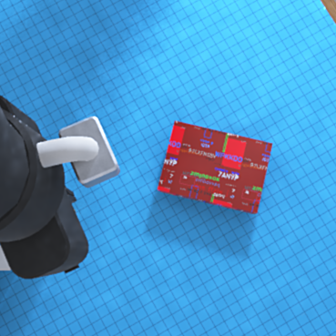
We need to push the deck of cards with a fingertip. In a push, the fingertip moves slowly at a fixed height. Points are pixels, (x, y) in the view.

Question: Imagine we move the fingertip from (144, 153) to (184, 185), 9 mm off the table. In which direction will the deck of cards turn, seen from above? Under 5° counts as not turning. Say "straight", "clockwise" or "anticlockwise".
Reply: anticlockwise

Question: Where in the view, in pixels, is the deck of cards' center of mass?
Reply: (215, 167)

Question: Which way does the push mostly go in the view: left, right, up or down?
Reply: right
